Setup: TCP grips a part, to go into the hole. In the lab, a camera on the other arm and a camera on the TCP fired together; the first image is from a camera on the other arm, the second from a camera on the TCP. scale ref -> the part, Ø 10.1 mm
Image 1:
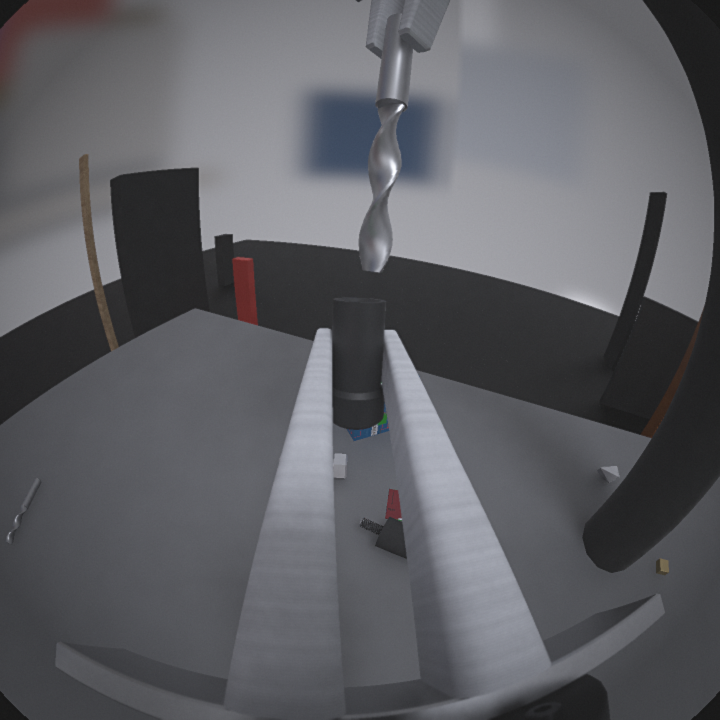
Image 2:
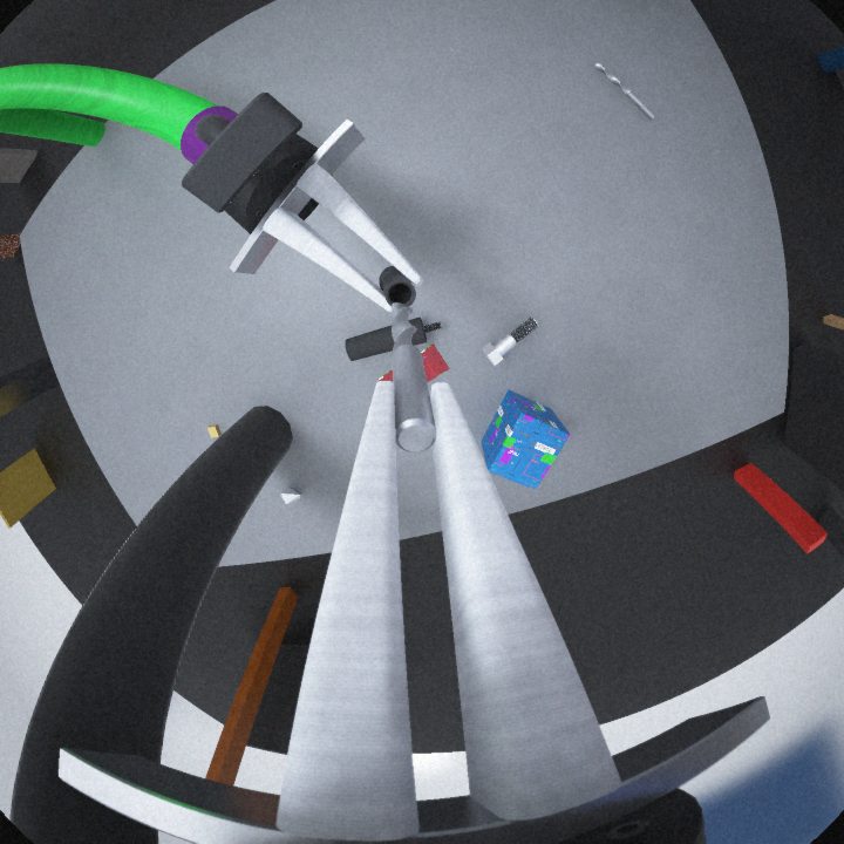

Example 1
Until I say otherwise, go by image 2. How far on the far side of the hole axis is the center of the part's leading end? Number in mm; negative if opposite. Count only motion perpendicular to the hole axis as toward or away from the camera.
4.4

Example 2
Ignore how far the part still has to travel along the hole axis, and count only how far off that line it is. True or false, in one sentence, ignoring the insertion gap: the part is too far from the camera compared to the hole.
True, it is too far from the camera.

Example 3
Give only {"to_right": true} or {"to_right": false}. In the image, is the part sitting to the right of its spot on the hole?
{"to_right": false}

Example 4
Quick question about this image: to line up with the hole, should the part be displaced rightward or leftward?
It should be displaced rightward.
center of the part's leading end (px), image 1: [372, 271]
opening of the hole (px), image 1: [359, 299]
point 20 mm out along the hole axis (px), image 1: [362, 230]
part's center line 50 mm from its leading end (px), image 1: [389, 119]
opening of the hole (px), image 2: [400, 294]
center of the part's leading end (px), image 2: [401, 308]
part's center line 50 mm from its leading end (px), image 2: [406, 351]
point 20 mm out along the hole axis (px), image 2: [404, 305]
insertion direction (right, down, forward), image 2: [-0.15, -0.56, 0.82]
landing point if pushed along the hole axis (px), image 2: [400, 303]
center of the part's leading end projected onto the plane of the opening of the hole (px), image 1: [370, 299]

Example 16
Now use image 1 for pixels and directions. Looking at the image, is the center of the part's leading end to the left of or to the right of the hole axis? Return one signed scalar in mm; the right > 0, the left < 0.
3.3

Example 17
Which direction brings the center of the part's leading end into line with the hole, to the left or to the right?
left
